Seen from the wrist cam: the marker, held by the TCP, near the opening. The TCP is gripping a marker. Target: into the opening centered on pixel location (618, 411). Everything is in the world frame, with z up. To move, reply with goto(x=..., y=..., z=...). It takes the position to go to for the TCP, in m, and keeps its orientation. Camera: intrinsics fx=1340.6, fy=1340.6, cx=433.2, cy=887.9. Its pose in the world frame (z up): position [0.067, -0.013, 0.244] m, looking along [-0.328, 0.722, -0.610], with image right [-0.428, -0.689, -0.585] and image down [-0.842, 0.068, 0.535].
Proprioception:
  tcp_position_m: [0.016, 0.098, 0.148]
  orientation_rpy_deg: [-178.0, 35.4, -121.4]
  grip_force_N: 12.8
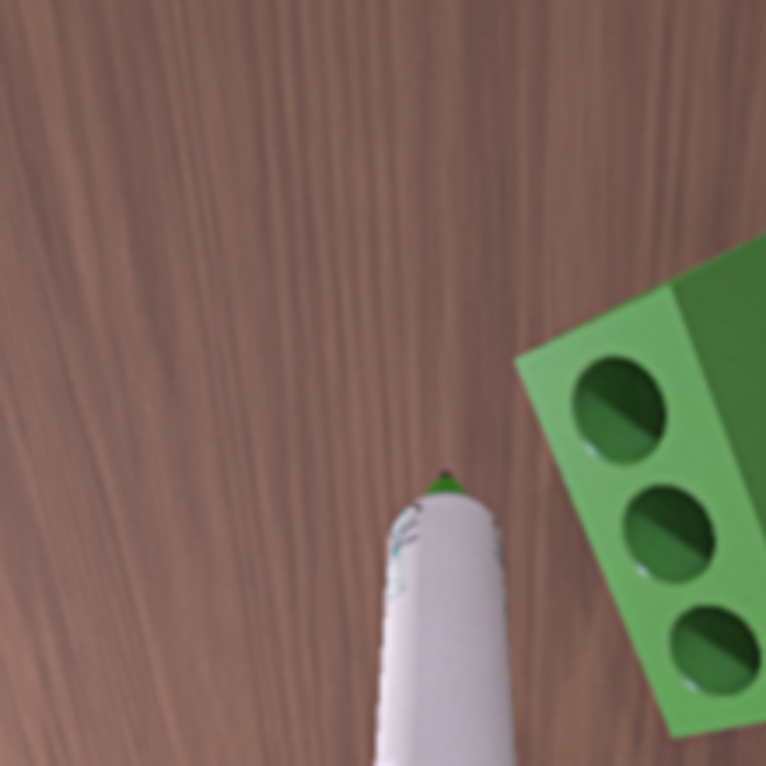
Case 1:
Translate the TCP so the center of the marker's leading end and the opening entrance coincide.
goto(x=0.012, y=0.078, z=0.123)
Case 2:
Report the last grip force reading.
12.8 N
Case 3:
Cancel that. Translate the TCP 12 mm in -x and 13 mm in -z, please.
goto(x=0.004, y=0.098, z=0.135)
